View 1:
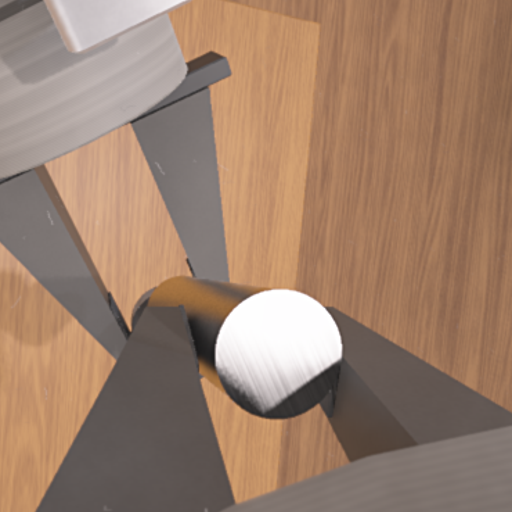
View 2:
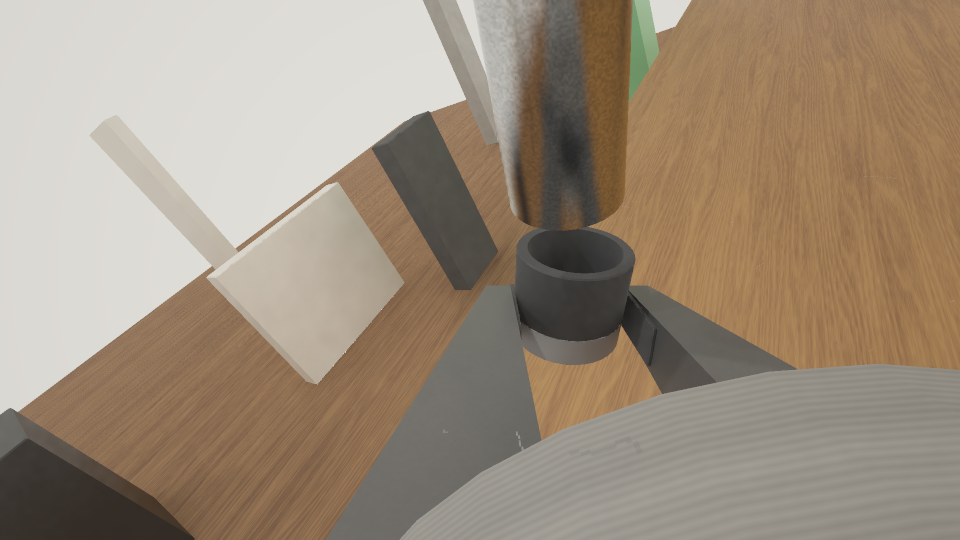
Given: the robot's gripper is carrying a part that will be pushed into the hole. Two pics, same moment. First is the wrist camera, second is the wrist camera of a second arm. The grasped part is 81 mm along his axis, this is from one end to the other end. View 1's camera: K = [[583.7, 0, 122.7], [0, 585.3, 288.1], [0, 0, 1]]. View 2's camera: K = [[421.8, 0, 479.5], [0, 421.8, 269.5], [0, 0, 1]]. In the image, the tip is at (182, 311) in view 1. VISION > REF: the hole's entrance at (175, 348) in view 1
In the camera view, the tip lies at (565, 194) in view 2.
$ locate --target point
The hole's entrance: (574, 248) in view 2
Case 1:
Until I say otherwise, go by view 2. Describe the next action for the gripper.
Swing the part's tail end 8 degrees to the right and 14 degrees away from the viewer, pivoting on its tip. Move the part 3.5 mm to the right and 23.1 mm away from the viewer. Then slide it straight in.
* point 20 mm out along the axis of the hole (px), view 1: (181, 374)
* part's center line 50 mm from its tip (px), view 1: (227, 332)
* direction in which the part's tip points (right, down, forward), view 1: [-0.10, -0.05, 0.99]
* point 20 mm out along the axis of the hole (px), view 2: (584, 176)
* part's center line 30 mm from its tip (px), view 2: (553, 24)
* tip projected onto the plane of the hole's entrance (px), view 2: (554, 294)
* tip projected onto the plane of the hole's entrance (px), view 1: (175, 287)
